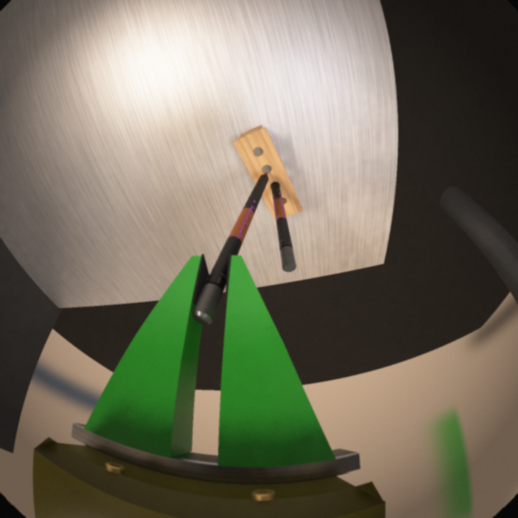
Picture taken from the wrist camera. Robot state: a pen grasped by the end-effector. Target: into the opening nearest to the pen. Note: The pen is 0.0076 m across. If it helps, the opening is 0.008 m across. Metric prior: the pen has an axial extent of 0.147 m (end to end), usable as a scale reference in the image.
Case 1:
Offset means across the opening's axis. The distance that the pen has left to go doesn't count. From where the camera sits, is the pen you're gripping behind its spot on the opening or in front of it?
Behind
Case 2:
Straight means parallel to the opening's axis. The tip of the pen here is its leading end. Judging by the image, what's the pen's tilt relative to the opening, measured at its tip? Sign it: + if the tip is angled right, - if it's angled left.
10.9°
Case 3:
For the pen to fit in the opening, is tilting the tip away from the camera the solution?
No
